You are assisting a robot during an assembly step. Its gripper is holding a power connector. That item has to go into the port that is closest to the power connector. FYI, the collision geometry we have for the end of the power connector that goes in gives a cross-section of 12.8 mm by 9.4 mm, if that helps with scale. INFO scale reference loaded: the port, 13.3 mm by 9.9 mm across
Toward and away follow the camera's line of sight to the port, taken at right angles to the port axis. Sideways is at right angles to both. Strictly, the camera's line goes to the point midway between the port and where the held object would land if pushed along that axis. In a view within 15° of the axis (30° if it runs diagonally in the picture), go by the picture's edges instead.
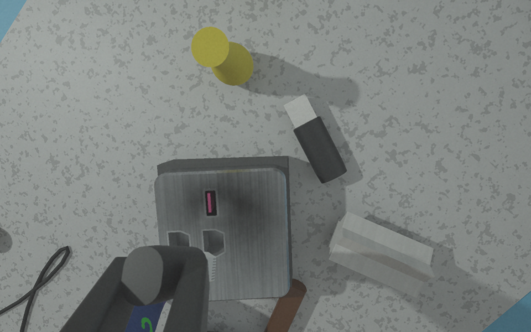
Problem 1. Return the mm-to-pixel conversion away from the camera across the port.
1.9
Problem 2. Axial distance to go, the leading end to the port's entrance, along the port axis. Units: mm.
27.1 mm
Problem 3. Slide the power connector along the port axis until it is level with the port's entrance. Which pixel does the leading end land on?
(213, 243)
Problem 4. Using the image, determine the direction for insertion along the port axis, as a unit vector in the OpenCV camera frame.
[-0.02, -0.14, 0.99]
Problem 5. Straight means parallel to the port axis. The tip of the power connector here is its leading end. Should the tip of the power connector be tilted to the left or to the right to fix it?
The tip should be tilted to the left.
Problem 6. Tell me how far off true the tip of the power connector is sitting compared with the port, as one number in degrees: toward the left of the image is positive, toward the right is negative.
-19°
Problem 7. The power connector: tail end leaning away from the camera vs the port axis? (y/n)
no
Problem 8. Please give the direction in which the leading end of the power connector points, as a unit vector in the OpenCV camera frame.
[0.19, 0.25, 0.95]
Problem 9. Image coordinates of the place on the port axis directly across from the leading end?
(204, 267)
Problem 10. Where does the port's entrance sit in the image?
(213, 243)
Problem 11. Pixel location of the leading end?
(204, 267)
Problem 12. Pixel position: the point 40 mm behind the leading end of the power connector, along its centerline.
(155, 273)
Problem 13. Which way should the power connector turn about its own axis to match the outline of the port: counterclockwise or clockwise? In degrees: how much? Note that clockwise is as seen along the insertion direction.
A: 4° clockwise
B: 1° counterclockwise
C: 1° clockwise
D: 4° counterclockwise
D
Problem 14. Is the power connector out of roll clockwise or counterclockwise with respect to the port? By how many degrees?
clockwise, 4°
